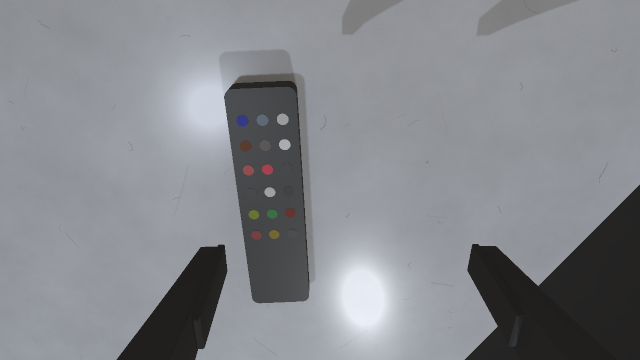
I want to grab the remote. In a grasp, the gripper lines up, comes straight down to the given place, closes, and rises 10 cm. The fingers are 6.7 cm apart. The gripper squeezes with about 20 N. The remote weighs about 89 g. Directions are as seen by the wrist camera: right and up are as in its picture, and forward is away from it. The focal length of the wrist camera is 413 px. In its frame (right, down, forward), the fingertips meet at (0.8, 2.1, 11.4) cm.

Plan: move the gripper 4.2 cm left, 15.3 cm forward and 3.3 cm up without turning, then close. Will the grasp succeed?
Yes.

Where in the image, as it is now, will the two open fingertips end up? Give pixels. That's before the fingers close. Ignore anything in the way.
(215, 161) and (318, 161)

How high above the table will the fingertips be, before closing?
0.8 cm

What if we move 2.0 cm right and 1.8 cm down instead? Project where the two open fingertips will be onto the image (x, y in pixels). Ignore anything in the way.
(300, 324) and (541, 323)

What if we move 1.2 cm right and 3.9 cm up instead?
(271, 117) and (513, 117)

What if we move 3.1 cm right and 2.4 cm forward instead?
(335, 244) and (535, 243)

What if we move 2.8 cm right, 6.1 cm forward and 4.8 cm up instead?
(325, 116) and (482, 117)
